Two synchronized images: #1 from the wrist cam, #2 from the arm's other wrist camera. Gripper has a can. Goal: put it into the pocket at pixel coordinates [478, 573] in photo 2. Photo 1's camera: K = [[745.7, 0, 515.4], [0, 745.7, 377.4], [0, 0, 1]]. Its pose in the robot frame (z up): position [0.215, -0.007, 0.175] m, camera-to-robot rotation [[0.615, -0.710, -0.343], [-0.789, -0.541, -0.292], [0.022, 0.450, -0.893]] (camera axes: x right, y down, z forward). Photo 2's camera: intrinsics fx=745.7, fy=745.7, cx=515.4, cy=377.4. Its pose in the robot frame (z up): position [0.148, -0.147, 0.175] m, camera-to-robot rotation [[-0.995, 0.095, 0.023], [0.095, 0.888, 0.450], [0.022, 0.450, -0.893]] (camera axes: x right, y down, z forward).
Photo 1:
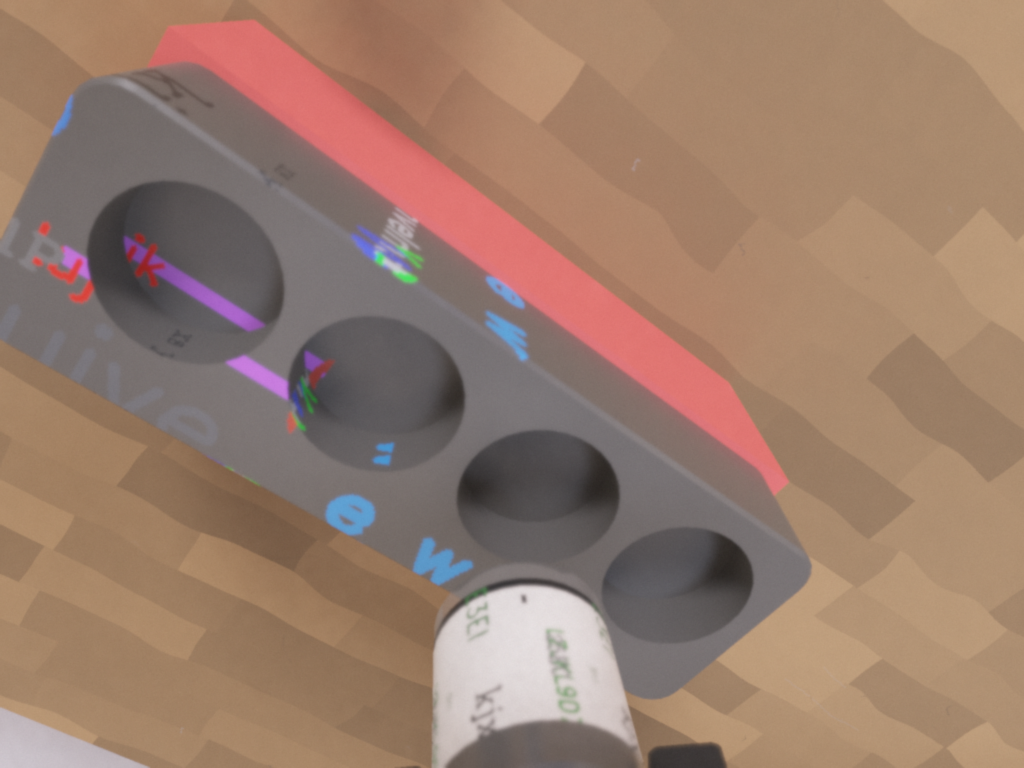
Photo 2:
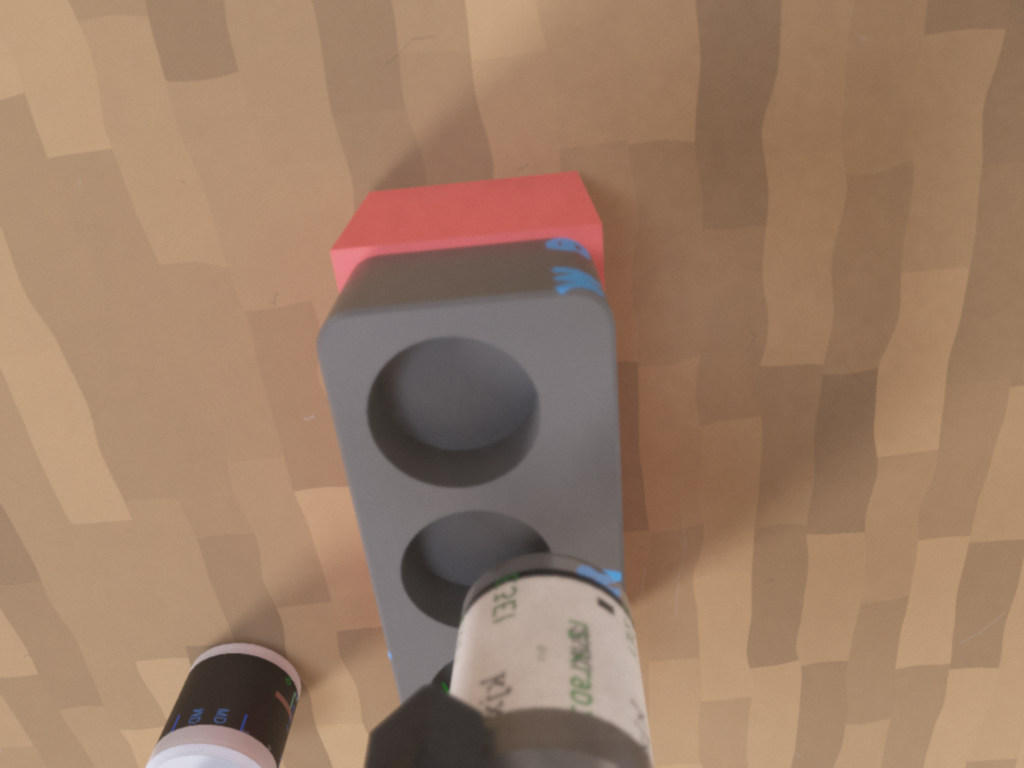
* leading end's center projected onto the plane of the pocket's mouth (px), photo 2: (541,548)
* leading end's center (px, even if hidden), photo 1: (518,619)
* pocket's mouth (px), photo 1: (538,500)

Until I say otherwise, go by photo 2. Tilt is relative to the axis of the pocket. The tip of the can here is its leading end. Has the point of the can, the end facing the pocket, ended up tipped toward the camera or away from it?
Away from it

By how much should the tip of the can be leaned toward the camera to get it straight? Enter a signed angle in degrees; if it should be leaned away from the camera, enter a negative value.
2°
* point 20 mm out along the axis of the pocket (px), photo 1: (545,583)
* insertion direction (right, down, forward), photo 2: [-0.02, -0.45, 0.89]
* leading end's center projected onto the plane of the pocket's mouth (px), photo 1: (515,555)

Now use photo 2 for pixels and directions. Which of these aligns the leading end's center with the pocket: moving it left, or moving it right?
left

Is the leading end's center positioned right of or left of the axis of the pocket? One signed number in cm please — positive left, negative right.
-1.12
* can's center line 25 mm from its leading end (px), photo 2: (546,753)
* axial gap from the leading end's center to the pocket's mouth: 1.51 cm
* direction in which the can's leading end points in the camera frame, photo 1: [-0.09, -0.43, 0.90]
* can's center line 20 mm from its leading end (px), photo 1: (531,729)
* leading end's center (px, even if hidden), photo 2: (546,612)

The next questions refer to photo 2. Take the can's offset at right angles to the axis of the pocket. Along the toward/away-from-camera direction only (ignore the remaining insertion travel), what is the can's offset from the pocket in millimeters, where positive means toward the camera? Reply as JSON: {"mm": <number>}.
{"mm": 5.2}

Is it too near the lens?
Yes
